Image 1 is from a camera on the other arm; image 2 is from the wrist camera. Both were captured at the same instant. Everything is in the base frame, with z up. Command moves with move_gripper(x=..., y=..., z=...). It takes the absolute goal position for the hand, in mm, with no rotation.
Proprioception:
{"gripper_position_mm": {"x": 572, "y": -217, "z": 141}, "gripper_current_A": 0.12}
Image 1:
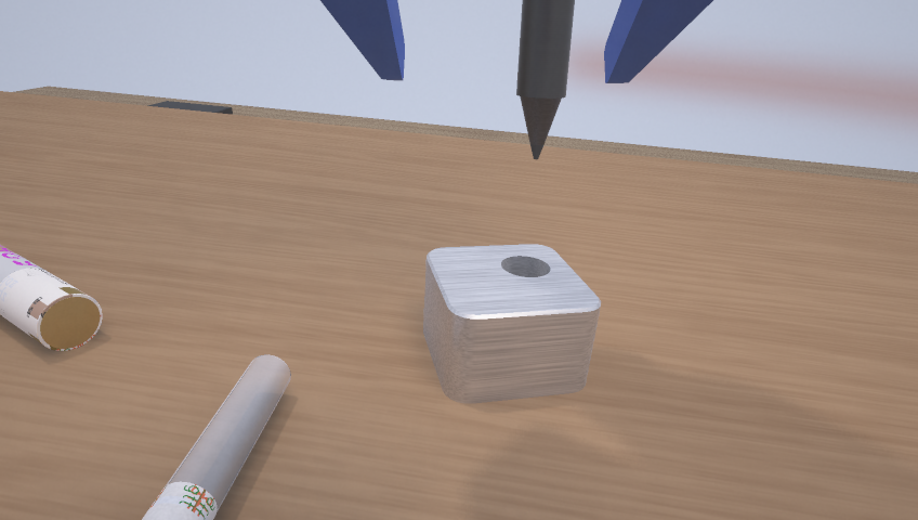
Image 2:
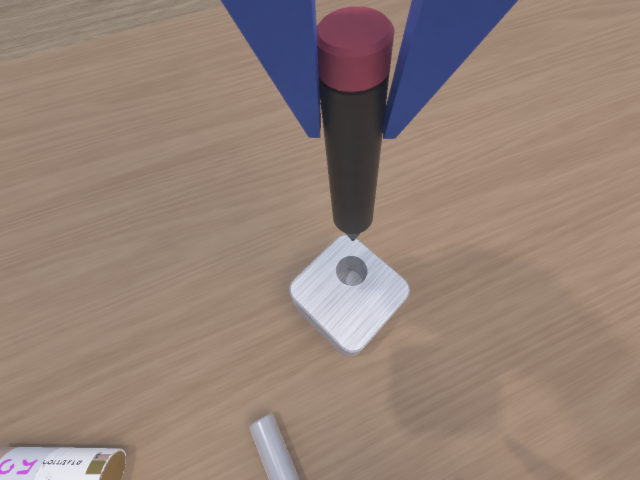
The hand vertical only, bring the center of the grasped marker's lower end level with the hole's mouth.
move_gripper(x=572, y=-217, z=102)

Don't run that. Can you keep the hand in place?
move_gripper(x=572, y=-217, z=141)
